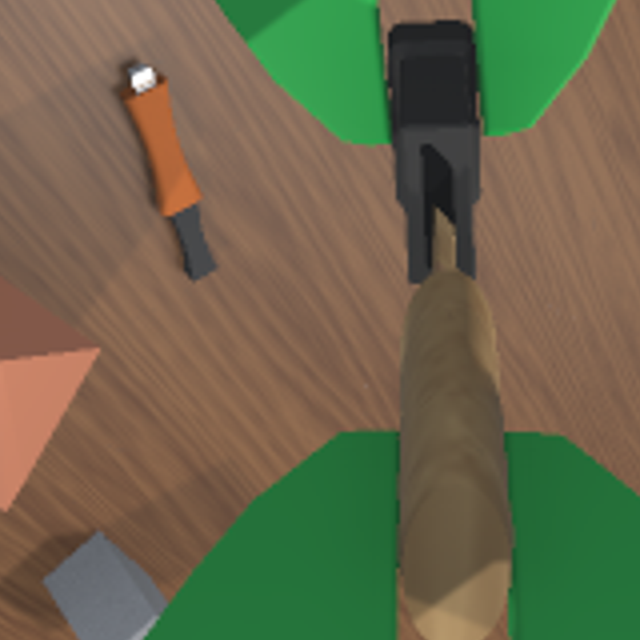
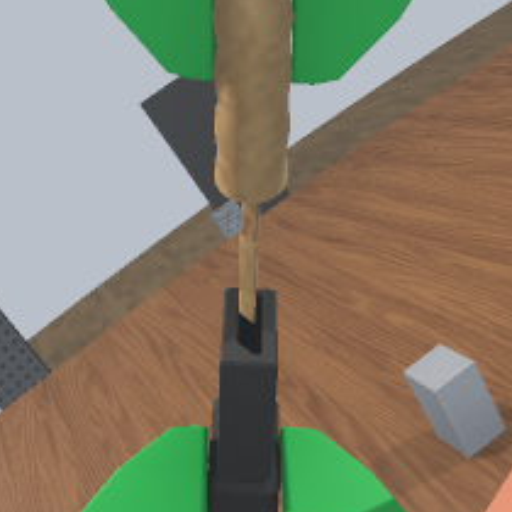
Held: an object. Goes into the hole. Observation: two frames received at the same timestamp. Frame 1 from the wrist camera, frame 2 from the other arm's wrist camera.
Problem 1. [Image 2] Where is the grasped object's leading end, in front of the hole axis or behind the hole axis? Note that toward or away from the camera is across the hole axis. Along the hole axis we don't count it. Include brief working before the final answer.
Image 2: tip at (248, 297), hole at (249, 322)
Image 1: tip at (444, 261), hole at (439, 207)
Let g be the gap along the axis, d the offset away from image 2's camera, and s the offset to the right in image 2
s ≈ -0.3 mm
In image 2 it looks 3.6 mm out along the axis: 0.84 g + 0.54 d = 3.6
In image 1 it looks 5.8 mm out along the axis: 0.46 g + 0.89 d - 0.01 s = 5.8
Solving: g = 0.1 mm, d = 6.4 mm
Final answer: Behind

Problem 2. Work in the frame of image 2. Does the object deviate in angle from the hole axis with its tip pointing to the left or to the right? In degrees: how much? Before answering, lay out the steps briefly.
Tip at (248, 297)
30 mm back along its center line: (252, 88)
If it were straight, that would be at (252, 88)
The difference has a component of 0.0 px to the left
At about 8.28 px/mm, that's 0.0 / 8.28 = 0.0 mm
Its tail end leans asin(0.0 / 30) = 0° that way
Final answer: 0 degrees
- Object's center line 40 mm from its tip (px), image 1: (453, 496)
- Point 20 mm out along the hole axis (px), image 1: (443, 306)
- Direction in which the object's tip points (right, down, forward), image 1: [0.05, -0.67, 0.74]
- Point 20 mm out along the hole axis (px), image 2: (254, 183)
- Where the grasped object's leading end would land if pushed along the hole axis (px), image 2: (248, 298)
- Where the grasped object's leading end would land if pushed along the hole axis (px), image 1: (444, 260)
